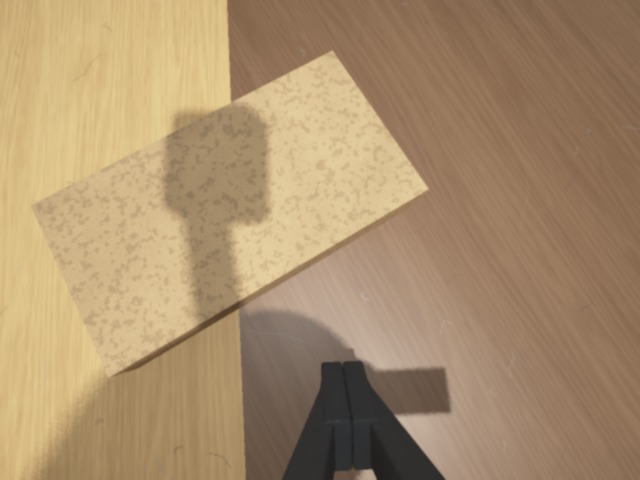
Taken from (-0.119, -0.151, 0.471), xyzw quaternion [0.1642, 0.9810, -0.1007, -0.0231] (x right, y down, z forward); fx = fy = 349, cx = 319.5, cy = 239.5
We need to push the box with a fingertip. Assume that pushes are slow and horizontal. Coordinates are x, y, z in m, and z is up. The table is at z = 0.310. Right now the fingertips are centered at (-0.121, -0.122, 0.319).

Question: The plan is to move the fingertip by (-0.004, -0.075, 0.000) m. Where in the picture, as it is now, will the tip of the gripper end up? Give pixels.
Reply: (295, 212)

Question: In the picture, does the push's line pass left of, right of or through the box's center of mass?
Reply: Right of it

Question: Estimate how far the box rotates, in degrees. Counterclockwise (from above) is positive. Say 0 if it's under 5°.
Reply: 21

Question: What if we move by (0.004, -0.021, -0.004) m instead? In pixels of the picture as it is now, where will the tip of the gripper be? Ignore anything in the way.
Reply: (316, 333)
